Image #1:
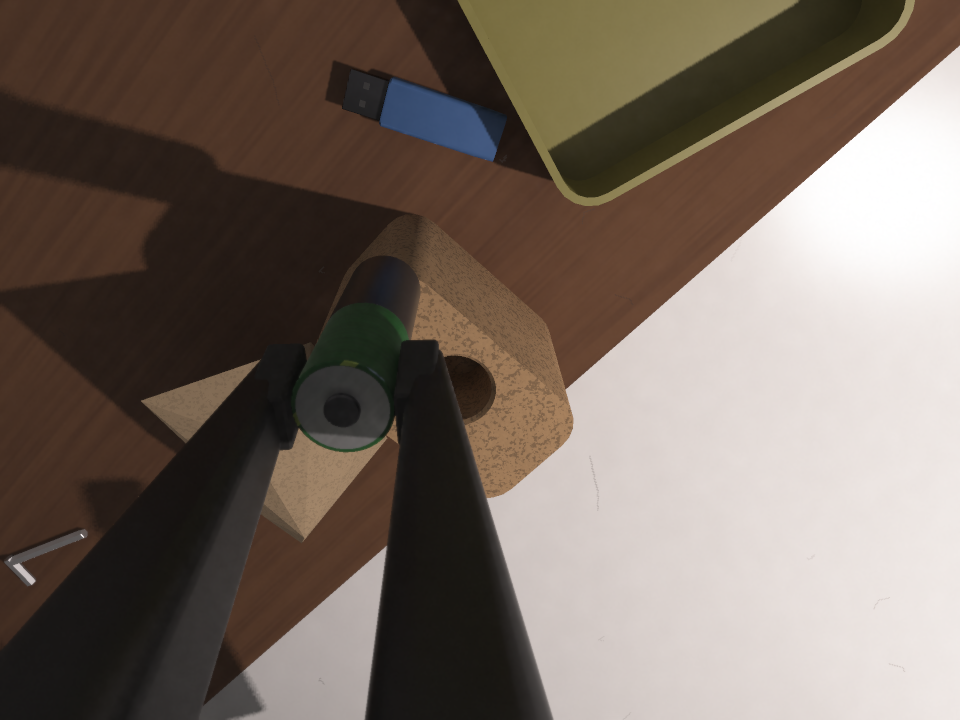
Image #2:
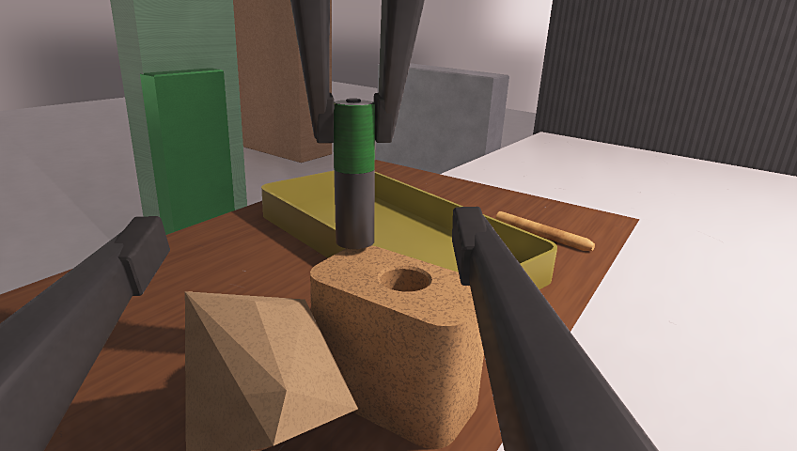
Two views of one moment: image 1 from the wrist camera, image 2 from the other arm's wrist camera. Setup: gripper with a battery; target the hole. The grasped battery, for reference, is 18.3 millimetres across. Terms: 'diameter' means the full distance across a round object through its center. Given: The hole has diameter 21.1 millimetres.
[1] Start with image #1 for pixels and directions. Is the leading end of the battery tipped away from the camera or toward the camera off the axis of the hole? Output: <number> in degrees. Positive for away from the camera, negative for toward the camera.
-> 2

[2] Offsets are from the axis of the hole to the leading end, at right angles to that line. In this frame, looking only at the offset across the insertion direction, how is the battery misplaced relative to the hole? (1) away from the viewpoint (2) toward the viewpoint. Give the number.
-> 2

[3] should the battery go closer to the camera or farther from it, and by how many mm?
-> farther from the camera, 29.3 mm

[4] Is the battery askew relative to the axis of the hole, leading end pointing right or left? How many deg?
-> Right, 1 deg

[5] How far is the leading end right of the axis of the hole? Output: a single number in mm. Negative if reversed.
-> -21.4

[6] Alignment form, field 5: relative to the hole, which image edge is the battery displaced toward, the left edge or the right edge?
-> Left edge
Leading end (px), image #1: (385, 289)
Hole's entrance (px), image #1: (454, 390)
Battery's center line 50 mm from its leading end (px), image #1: (355, 371)
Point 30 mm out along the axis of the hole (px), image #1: (454, 450)
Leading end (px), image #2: (355, 242)
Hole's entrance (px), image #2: (404, 277)
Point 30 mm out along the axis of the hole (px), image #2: (408, 212)
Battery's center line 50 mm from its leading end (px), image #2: (354, 136)
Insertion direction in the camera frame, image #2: [-0.05, 0.92, 0.39]
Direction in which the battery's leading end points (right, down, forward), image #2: [-0.02, 0.94, 0.35]
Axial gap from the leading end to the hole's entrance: 2.9 mm
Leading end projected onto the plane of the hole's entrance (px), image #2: (355, 247)
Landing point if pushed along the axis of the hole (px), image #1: (386, 285)

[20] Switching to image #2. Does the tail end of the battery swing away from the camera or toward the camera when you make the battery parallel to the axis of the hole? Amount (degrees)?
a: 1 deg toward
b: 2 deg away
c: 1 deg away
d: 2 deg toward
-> d

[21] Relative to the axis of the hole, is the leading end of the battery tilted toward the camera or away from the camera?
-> Toward
